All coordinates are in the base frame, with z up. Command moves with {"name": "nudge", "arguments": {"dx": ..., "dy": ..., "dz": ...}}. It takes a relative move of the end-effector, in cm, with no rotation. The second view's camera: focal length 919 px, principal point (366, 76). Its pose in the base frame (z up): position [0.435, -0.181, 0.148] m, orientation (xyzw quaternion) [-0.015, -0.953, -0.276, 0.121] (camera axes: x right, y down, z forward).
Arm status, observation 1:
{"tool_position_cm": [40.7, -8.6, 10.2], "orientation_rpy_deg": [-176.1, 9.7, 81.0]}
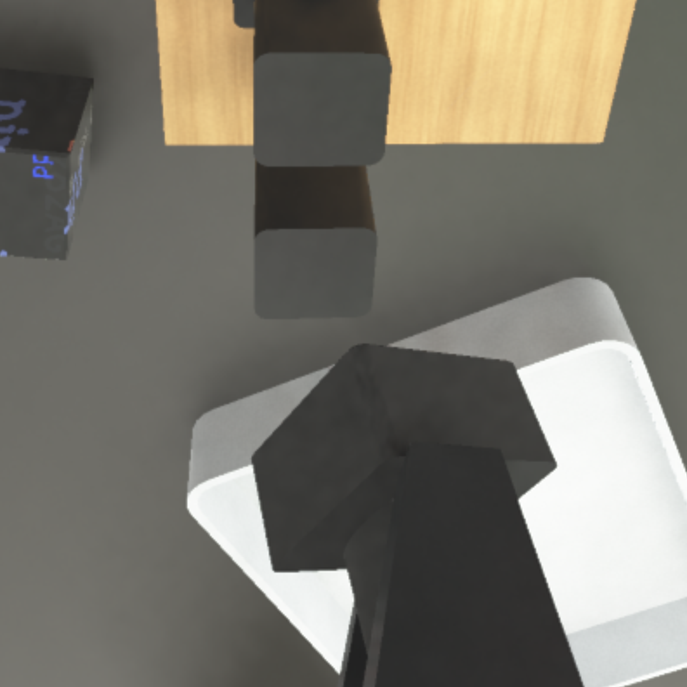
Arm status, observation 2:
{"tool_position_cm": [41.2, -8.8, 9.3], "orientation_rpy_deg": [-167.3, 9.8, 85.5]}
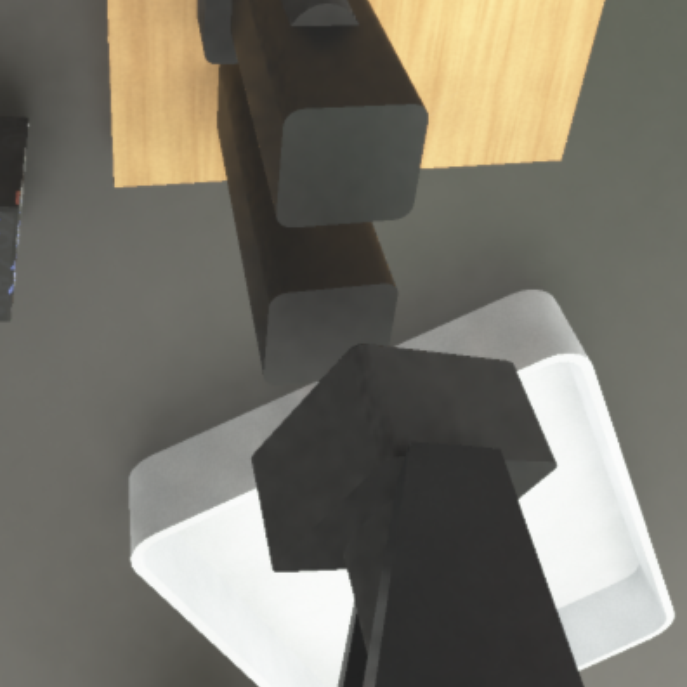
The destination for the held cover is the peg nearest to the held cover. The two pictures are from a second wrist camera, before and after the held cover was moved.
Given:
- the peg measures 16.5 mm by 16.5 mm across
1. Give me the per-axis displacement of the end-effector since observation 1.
[0.5, -0.2, -0.9]
